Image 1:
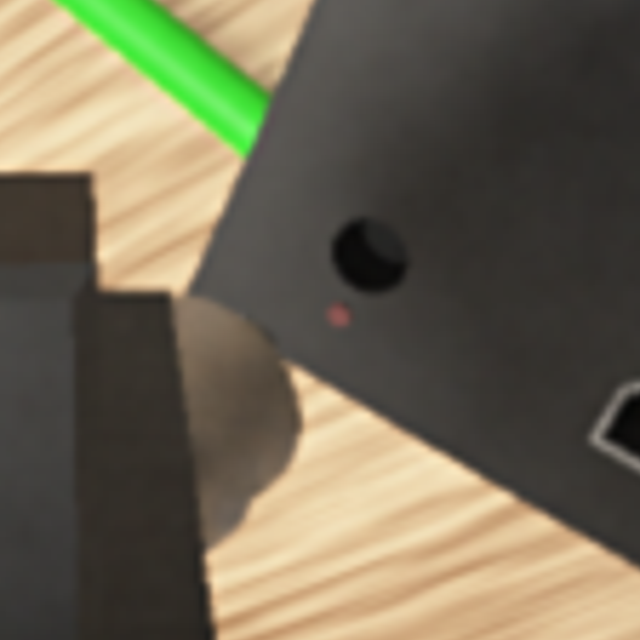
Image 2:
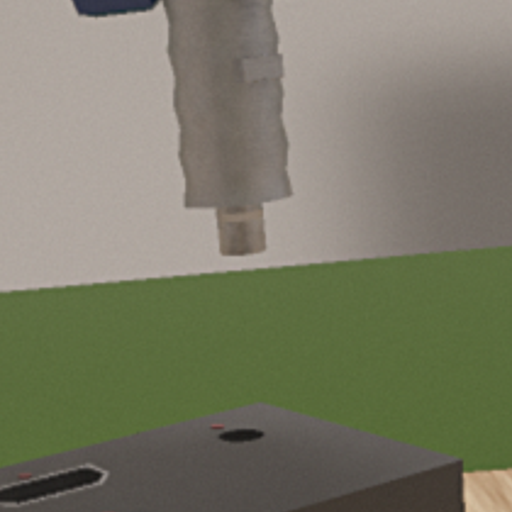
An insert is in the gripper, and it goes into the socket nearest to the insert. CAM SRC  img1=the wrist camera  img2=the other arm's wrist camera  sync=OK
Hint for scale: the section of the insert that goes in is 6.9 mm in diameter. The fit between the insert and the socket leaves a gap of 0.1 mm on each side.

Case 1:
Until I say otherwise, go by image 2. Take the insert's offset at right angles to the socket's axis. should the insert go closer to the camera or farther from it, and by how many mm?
farther from the camera, 2 mm
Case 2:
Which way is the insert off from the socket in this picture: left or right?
right
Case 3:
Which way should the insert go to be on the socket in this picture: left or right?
left
